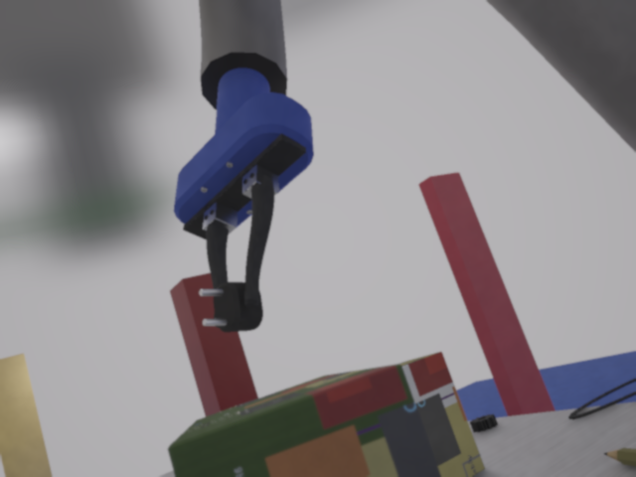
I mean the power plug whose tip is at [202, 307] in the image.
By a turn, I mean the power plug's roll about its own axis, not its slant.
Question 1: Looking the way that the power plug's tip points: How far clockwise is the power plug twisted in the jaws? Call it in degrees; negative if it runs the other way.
-12.7
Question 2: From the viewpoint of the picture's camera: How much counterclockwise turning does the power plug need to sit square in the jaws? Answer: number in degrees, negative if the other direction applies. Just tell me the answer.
+12.7
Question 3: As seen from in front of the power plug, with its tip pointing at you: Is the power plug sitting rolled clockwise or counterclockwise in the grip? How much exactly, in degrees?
Clockwise, 12.7 deg
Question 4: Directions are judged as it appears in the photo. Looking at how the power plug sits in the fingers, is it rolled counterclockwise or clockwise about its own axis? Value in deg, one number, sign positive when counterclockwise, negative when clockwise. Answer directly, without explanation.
-12.7
